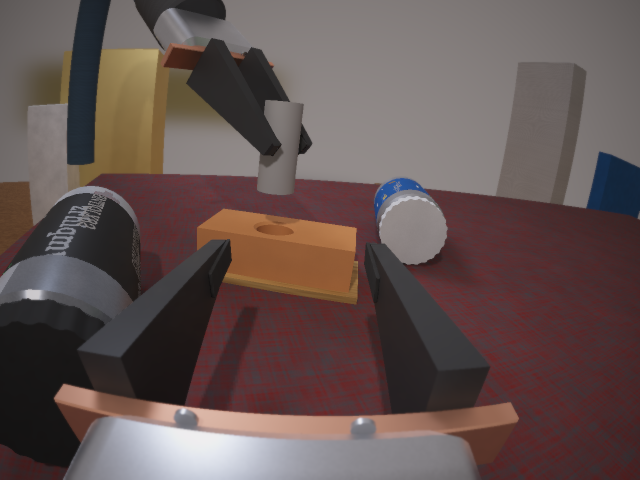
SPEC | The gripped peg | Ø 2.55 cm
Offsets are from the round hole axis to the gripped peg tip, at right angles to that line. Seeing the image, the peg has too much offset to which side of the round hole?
The left
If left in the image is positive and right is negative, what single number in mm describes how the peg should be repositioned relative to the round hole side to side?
-2.3 mm
